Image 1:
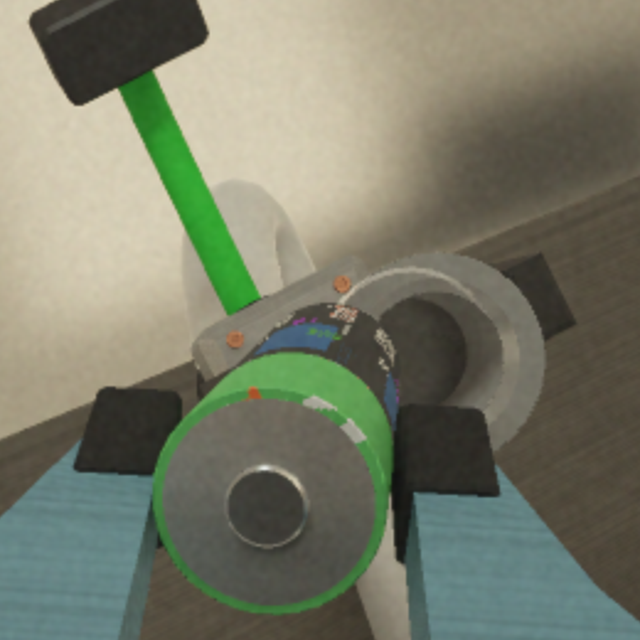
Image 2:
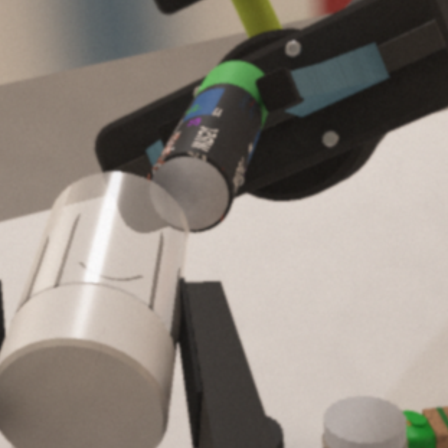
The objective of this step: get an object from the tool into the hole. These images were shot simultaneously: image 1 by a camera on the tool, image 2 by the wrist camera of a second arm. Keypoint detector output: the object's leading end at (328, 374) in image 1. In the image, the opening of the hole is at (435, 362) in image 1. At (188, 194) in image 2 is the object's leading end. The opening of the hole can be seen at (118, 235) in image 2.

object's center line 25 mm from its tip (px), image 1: (313, 407)
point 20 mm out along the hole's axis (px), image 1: (452, 366)
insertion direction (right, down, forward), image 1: [0.07, -0.10, 0.99]
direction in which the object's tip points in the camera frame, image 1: [0.16, -0.22, 0.96]
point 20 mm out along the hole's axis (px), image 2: (127, 193)
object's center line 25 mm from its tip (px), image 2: (208, 153)
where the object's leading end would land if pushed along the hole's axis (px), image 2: (185, 216)
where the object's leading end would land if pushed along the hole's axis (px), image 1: (326, 372)
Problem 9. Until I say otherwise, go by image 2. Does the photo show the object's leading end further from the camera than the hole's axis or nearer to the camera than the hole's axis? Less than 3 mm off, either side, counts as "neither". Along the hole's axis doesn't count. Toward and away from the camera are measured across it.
nearer
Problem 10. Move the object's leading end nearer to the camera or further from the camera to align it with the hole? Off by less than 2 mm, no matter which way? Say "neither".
further
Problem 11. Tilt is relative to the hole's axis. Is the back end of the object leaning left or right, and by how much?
Right, 9°
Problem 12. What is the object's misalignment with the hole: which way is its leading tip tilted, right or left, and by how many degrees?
Left, 9 degrees
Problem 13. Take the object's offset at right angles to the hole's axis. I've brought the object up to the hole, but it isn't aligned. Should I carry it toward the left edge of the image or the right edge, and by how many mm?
The left edge, 14.5 mm
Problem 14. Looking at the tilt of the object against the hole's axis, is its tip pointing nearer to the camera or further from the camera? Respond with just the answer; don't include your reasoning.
nearer
